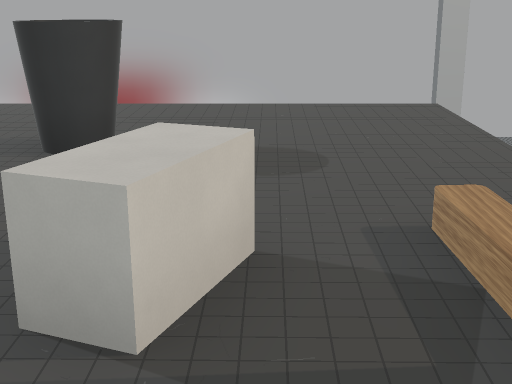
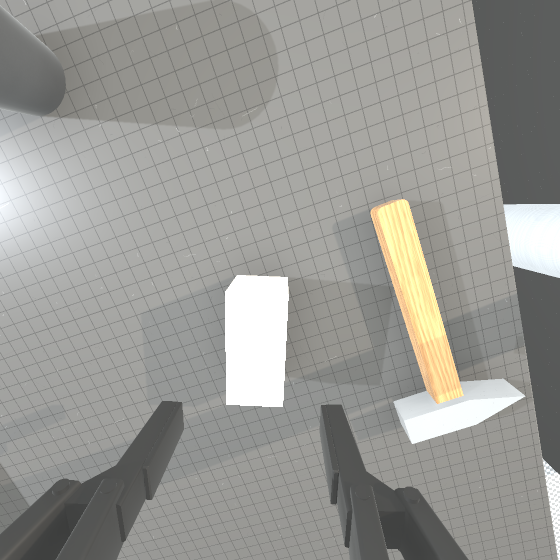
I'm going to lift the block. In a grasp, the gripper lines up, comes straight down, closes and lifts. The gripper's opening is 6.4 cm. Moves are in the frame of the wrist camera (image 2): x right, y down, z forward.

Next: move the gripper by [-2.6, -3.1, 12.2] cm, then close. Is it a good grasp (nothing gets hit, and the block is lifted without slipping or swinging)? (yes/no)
no

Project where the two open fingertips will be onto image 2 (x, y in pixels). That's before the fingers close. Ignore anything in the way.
[199, 316] and [271, 318]

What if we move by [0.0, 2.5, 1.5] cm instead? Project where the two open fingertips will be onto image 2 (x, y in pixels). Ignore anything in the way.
[193, 450] and [316, 453]

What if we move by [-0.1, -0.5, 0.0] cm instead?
[181, 405] and [318, 408]

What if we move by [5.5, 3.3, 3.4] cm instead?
[296, 445] and [406, 448]

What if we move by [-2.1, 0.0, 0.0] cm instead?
[138, 415] and [274, 418]

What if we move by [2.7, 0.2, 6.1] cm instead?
[253, 376] and [348, 378]

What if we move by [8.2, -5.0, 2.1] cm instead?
[348, 304] and [468, 306]

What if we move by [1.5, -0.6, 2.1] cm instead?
[223, 386] and [342, 389]
